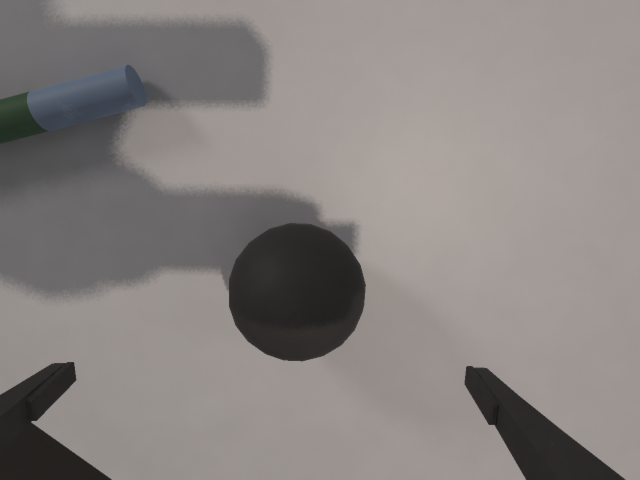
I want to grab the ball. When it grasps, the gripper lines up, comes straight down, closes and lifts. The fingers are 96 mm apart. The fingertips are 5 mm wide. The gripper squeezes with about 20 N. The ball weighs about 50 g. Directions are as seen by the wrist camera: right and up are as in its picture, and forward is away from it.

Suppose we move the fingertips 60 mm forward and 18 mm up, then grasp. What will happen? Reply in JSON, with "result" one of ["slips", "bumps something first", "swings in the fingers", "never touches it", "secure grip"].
{"result": "secure grip"}

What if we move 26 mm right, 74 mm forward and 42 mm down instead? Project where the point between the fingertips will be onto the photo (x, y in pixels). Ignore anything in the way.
(353, 417)

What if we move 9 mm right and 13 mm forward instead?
(307, 358)

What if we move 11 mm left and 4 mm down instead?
(228, 388)

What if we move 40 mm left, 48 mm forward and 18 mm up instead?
(174, 281)

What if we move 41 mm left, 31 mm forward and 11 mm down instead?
(154, 375)

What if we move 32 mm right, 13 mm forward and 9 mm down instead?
(391, 390)

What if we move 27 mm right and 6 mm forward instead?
(376, 365)

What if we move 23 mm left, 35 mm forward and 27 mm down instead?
(213, 422)
